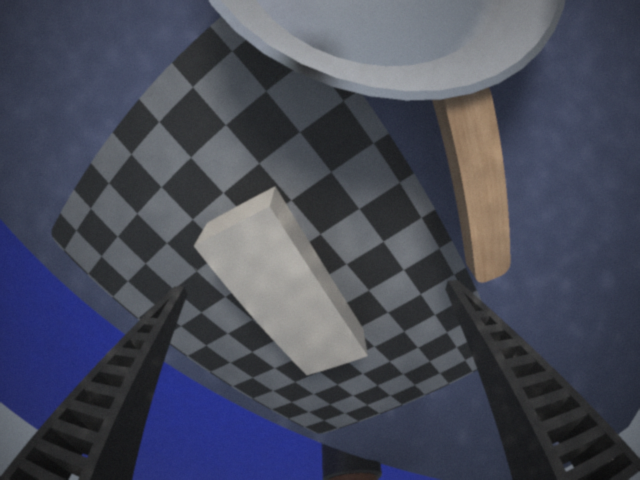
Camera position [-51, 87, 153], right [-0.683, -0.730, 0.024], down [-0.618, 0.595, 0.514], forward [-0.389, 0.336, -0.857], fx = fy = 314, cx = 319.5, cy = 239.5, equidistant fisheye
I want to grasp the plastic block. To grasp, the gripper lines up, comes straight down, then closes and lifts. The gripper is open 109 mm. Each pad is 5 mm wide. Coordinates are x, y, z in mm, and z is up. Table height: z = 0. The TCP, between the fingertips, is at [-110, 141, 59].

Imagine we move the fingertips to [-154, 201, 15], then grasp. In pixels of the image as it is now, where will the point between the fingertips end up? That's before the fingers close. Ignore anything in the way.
[294, 332]

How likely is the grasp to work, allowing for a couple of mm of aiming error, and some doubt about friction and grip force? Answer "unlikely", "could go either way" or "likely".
likely

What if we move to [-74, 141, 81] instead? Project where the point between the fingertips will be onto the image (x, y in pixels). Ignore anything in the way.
[230, 270]

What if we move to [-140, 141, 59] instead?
[361, 326]
